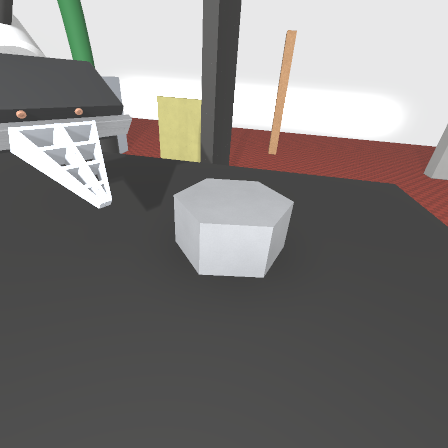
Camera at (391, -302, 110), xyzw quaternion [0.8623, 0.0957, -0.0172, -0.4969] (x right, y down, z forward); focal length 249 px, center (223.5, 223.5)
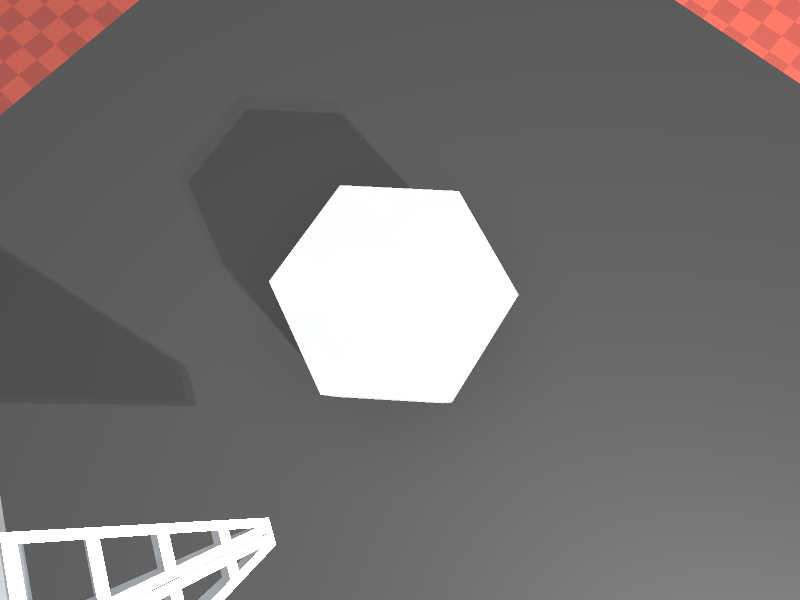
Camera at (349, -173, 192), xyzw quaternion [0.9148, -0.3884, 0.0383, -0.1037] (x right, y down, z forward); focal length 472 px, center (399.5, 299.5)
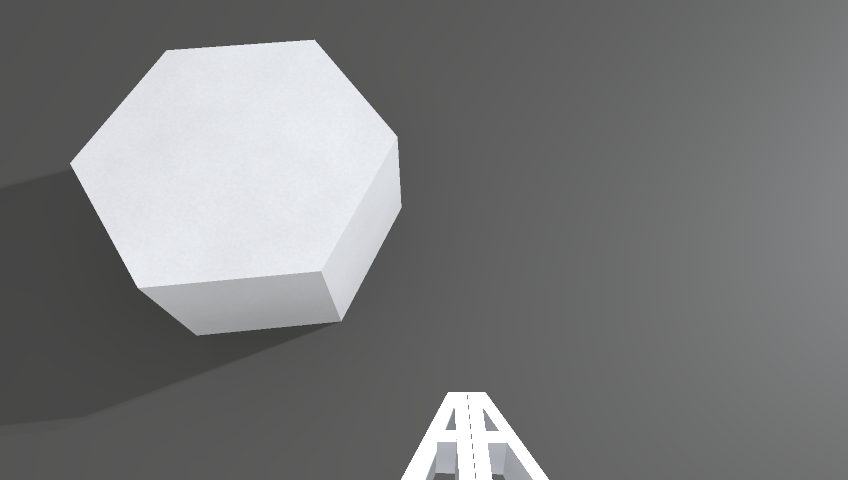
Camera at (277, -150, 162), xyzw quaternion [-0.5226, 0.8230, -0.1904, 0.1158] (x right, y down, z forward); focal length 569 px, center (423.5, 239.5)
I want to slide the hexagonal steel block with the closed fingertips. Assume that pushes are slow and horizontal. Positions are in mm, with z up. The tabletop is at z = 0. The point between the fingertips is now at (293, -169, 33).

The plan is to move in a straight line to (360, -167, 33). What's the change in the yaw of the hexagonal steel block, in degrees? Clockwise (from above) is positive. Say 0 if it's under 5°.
-8

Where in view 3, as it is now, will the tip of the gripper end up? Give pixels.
(342, 171)

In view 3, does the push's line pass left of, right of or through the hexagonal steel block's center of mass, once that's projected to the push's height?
Right of it

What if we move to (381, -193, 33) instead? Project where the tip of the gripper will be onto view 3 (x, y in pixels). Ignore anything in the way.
(399, 81)
